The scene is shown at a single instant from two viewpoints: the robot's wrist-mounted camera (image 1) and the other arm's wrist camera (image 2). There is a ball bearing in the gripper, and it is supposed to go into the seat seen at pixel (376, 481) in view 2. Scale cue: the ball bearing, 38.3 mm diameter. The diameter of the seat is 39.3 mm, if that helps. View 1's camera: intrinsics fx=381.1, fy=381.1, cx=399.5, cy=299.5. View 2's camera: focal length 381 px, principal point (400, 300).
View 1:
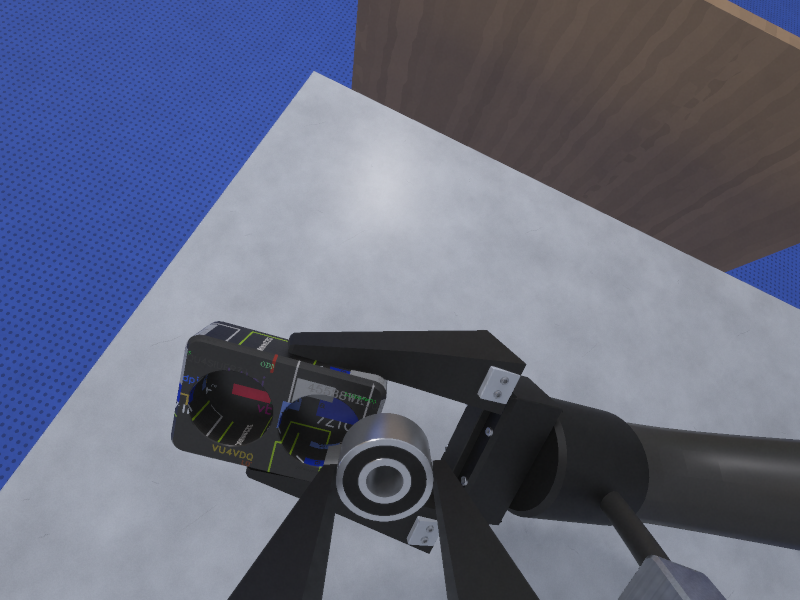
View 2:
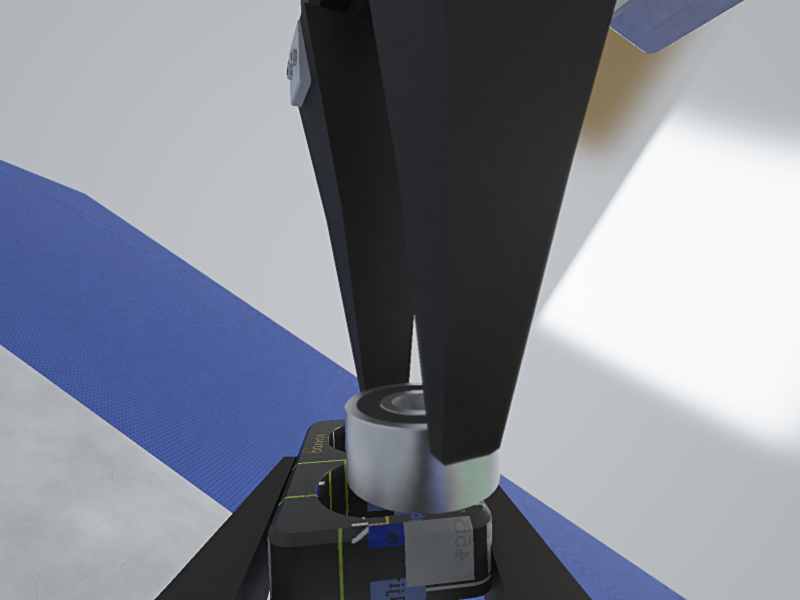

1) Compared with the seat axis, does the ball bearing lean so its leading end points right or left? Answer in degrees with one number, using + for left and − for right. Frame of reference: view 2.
1
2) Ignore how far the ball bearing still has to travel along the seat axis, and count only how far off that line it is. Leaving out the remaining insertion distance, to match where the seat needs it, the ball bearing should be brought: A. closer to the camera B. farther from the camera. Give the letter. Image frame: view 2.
B
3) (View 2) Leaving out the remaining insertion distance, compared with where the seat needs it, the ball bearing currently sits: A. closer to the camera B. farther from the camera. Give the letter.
A
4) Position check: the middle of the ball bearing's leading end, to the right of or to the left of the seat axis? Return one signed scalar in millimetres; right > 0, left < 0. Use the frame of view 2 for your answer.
13.2
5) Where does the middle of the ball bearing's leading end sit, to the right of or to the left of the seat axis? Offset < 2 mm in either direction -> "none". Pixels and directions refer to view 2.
right
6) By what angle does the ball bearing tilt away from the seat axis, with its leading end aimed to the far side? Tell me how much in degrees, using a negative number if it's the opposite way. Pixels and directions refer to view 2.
1
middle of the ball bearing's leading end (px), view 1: (385, 452)
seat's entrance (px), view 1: (319, 432)
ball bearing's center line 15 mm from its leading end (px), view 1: (384, 477)
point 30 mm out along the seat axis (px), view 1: (304, 477)
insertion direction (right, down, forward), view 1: [-0.01, -0.27, 0.96]
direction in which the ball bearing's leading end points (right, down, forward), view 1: [-0.02, -0.26, 0.97]
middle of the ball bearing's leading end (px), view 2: (422, 469)
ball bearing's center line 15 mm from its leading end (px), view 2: (421, 411)
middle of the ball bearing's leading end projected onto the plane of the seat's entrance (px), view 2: (424, 535)
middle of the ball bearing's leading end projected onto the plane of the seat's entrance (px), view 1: (386, 428)
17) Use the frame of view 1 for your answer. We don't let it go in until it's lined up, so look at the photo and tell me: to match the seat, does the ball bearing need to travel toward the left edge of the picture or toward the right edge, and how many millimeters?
Toward the left edge, 30.9 mm
